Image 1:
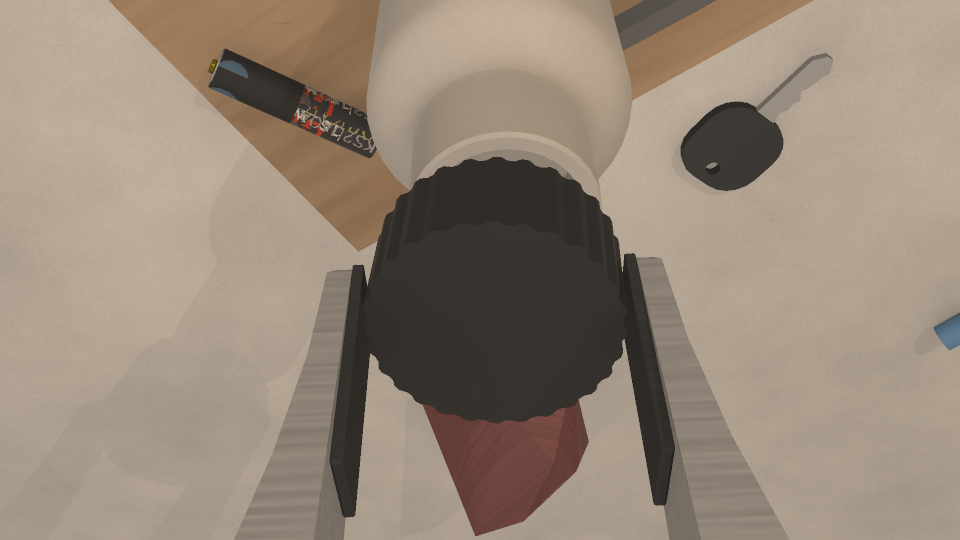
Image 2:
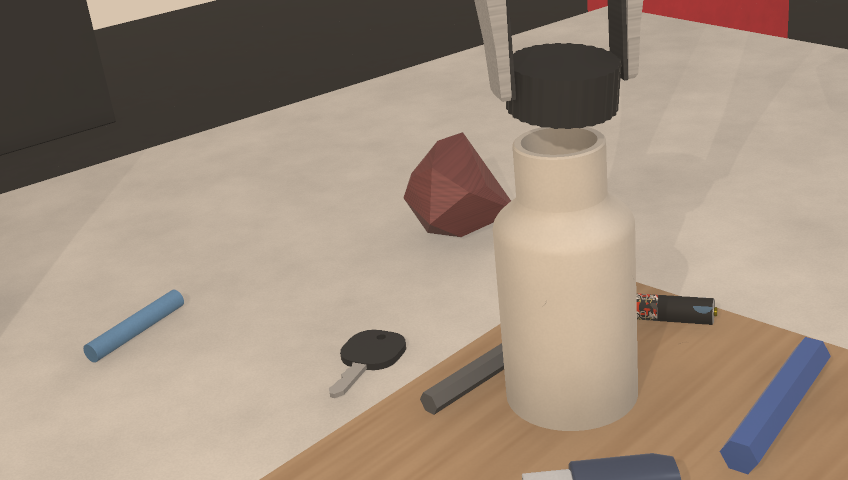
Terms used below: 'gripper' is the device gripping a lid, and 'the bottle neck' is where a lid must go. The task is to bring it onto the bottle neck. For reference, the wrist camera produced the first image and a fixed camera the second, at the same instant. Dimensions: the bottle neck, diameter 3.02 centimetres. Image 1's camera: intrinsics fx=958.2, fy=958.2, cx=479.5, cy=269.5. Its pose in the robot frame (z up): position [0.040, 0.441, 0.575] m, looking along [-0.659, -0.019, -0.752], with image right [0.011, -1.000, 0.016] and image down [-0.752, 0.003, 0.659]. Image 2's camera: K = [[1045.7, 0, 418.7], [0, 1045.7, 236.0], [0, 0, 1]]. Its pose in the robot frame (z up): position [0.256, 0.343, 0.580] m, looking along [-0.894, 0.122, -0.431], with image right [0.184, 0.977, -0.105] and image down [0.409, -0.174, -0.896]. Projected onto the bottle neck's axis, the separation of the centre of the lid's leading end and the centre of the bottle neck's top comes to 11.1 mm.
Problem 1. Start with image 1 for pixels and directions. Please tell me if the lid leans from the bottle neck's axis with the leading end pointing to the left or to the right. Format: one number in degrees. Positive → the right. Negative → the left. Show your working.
Leading end at x=497, y=261
10 mm back along its center line: x=495, y=304
If it were straight, that would be at x=500, y=308
The difference has a component of 4.3 px to the left
At about 7.2 px/mm, that's 4.3 / 7.2 = 0.6 mm
Its tail end leans asin(0.6 / 10) = 3° that way, so its leading end points to the right
So: 3
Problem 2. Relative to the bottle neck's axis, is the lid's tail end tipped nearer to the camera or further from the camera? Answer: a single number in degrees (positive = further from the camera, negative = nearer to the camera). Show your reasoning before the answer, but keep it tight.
If it were straight, the lid would be seen about 41° from end-on
It's seen about 37° from end-on
Its tail end leans 41 - 37 = 4° nearer to the camera, so its leading end points further from the camera
So: -4
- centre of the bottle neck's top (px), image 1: x=505, y=215
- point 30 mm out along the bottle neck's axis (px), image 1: x=513, y=355
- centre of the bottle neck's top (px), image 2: x=558, y=140
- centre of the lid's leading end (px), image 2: x=561, y=107
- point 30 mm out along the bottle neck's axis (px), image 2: x=554, y=50
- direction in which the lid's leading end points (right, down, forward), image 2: [0.03, 0.88, 0.48]
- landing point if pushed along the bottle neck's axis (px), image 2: x=563, y=139
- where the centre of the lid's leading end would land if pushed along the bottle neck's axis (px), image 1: x=495, y=215
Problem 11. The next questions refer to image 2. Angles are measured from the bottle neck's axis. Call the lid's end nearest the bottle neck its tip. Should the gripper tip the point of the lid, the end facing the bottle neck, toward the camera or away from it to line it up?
Toward the camera
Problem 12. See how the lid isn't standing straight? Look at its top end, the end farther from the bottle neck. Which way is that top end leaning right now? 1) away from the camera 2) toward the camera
2
